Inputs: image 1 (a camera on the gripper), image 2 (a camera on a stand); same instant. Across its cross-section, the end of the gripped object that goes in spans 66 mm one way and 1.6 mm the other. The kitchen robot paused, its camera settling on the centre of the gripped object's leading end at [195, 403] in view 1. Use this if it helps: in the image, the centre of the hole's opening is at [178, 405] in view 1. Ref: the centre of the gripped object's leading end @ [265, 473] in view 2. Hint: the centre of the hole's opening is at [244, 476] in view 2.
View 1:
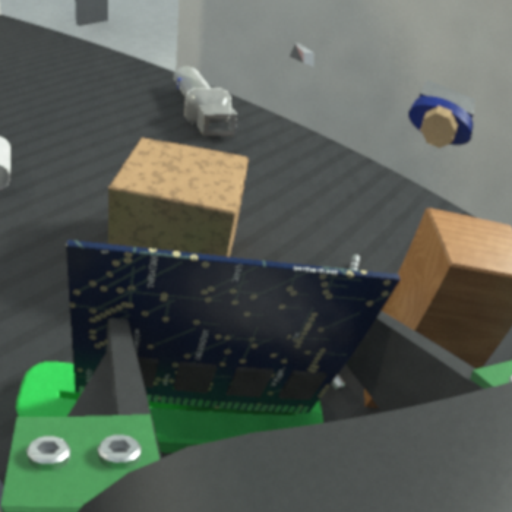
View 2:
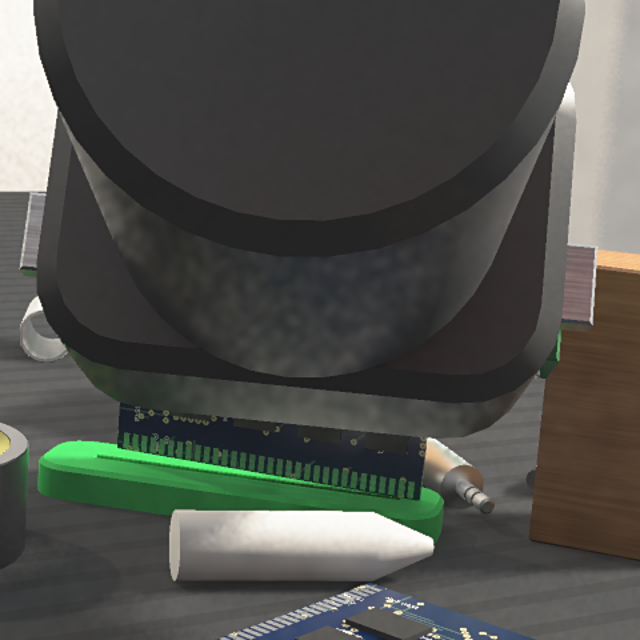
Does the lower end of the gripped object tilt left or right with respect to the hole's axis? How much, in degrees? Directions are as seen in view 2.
Left, 1°
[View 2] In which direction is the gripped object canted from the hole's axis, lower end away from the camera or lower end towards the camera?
Away
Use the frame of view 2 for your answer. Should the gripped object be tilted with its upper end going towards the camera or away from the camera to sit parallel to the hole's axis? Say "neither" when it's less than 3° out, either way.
Away
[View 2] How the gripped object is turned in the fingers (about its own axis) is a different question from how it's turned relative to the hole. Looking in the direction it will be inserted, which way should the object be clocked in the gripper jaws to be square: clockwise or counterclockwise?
Counterclockwise
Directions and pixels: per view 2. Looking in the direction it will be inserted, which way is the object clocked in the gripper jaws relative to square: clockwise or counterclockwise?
Clockwise
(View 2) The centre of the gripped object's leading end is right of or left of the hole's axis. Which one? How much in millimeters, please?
Right, 4.4 mm
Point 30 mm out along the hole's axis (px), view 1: [192, 336]
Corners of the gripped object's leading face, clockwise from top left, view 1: [80, 388], [304, 408], [304, 413], [79, 393]
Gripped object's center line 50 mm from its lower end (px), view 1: [236, 285]
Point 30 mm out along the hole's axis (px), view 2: [254, 338]
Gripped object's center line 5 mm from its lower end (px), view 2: [267, 451]
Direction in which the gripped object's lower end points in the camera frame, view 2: [-0.07, 0.96, 0.28]
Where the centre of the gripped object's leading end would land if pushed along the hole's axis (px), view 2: [265, 479]
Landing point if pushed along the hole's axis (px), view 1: [194, 406]
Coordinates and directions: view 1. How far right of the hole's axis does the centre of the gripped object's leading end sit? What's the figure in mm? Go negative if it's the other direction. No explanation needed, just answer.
4.4
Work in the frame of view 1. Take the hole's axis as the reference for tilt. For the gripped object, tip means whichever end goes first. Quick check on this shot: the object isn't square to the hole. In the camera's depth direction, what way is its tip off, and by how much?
Away from the camera, 5°
